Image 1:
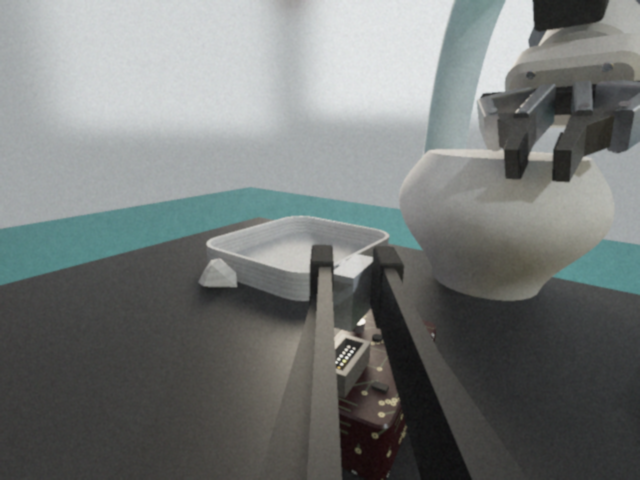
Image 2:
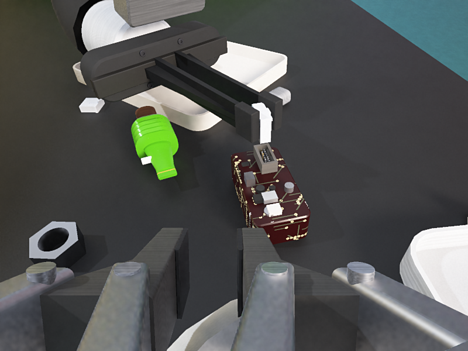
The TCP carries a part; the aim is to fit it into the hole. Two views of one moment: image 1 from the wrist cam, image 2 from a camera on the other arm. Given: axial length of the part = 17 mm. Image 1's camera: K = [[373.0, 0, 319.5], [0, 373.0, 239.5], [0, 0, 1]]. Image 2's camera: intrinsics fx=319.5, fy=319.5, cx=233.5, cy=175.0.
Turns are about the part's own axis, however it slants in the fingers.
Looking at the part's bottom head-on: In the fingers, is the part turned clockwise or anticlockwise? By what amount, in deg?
anticlockwise, 27°

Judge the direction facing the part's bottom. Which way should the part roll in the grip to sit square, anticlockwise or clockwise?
clockwise

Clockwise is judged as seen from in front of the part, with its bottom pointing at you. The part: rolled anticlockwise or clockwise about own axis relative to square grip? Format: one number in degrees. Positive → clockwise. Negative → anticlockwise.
-27
